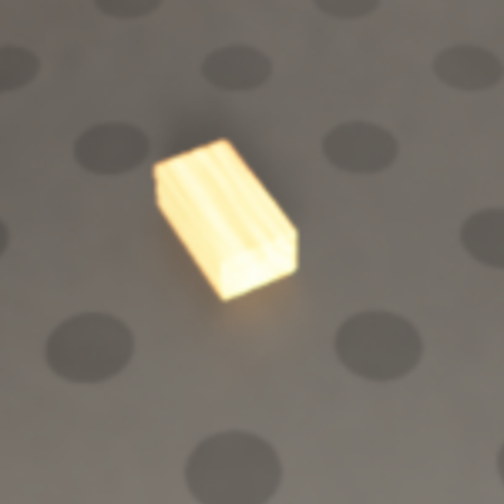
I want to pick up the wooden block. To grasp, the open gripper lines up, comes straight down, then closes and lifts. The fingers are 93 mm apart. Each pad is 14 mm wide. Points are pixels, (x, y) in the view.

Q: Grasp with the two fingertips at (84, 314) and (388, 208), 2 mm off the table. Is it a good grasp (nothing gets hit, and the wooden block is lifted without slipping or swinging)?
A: Yes.
